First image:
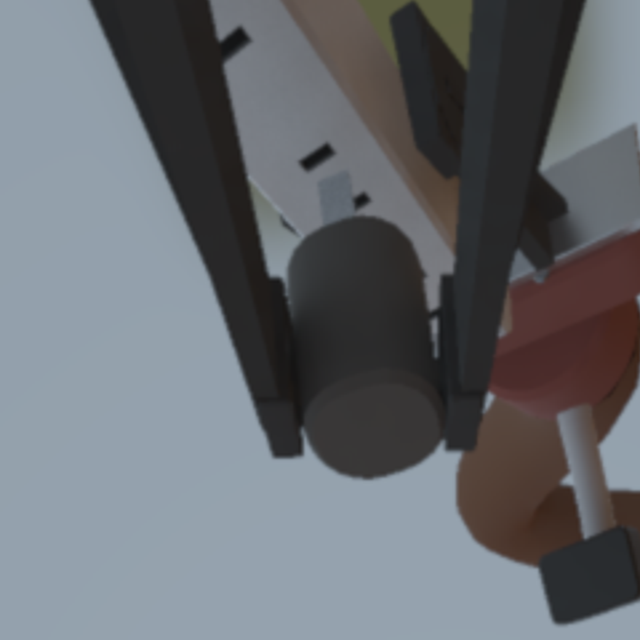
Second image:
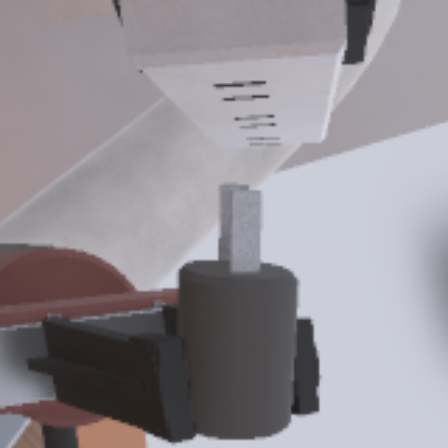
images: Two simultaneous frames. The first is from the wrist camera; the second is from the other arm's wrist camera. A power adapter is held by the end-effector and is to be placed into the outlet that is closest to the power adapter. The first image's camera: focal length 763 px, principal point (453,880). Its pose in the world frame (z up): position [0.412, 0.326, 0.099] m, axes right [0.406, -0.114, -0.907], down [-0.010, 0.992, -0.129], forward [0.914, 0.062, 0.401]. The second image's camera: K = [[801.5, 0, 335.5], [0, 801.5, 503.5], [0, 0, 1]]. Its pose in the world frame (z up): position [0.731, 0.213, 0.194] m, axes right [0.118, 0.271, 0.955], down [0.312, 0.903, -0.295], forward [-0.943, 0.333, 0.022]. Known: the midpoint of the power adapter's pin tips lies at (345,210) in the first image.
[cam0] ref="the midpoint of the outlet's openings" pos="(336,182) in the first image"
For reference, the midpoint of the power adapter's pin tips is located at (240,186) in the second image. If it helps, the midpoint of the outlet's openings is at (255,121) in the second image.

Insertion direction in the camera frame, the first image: [-0.07, -1.00, 0.02]
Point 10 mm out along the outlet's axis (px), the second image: (261,174)
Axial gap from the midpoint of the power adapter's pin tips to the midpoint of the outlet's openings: 12 mm
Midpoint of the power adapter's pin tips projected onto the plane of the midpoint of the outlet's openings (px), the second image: (234,126)
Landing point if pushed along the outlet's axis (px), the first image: (341,153)
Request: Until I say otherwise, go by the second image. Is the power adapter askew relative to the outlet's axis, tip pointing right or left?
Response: Right
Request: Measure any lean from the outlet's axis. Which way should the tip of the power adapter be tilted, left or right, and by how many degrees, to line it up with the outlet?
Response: Left, 8 degrees
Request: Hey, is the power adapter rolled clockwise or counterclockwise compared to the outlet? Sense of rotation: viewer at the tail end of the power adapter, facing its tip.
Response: Clockwise
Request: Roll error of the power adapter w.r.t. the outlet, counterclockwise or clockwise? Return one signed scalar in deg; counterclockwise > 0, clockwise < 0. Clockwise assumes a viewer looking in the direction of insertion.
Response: -15
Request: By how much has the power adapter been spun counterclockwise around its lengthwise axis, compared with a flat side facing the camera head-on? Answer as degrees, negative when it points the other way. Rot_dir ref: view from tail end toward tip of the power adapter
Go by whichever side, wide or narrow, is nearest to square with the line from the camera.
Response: -12
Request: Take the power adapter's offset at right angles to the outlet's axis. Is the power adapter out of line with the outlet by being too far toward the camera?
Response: No
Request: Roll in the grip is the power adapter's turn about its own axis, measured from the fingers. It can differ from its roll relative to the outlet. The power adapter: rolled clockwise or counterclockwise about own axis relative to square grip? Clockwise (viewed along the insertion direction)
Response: Counterclockwise
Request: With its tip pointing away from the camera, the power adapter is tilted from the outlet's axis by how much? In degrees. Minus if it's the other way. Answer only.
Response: -8
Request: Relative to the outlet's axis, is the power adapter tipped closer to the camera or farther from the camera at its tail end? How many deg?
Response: Farther, 8 degrees
